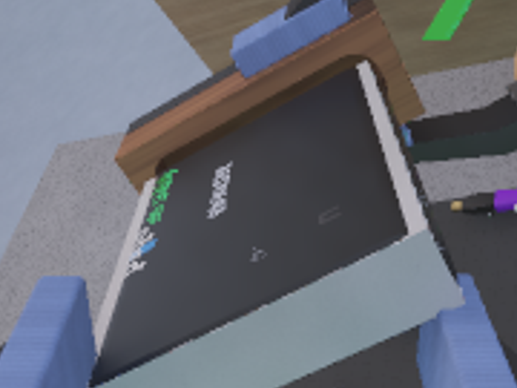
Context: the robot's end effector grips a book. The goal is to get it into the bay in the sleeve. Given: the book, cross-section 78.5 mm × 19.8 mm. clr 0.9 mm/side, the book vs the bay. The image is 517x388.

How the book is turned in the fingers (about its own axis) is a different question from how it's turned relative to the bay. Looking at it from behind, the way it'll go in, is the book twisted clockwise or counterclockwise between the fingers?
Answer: counterclockwise
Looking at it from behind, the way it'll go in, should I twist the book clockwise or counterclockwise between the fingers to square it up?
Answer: clockwise
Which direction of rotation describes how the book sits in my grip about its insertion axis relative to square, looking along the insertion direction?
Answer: Counterclockwise
